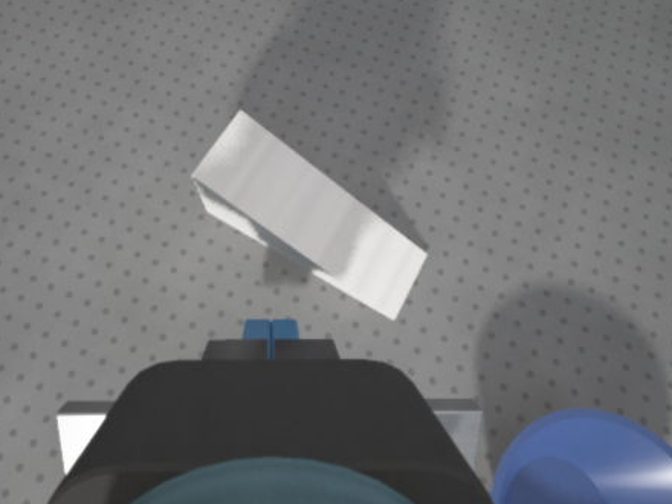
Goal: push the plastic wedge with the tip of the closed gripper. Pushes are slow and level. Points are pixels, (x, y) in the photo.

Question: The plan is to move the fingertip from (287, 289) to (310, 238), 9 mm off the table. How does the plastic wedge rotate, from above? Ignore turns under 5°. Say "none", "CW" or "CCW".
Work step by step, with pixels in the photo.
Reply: In the photo, it goes mostly up.
The center of mass is at (289, 208).
The push's line passes right of the center of mass.
Pushing up, right of the center of mass, turns it counterclockwise.
Answer: CCW
